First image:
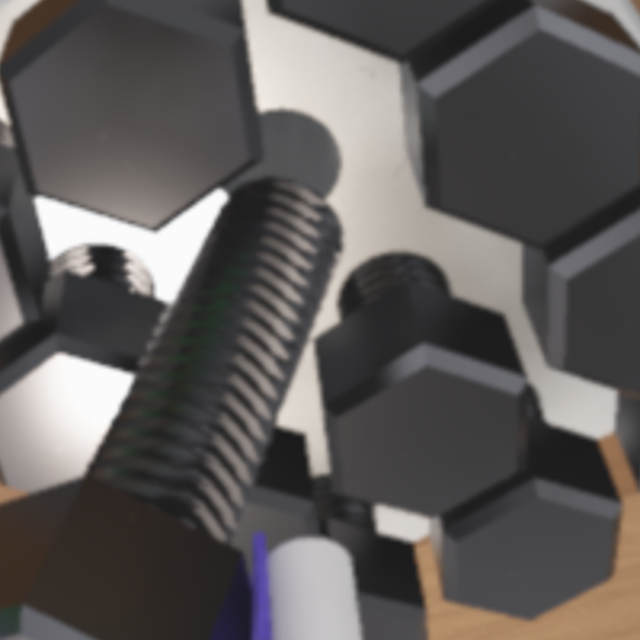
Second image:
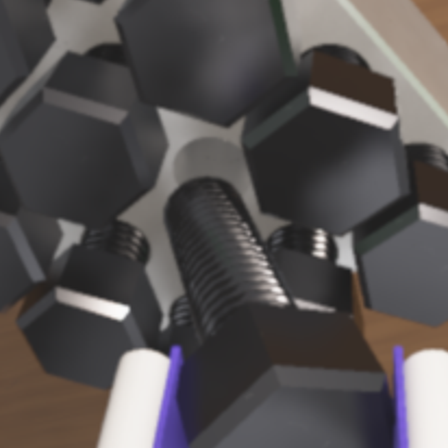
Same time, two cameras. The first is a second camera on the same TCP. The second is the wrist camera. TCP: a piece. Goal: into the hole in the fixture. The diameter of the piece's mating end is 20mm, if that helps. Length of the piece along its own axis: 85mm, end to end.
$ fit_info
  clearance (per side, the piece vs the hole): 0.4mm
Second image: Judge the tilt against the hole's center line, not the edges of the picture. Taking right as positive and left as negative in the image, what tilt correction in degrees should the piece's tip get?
15.6°
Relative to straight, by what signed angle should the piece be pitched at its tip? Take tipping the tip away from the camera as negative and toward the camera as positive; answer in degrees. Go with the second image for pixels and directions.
+13.6°
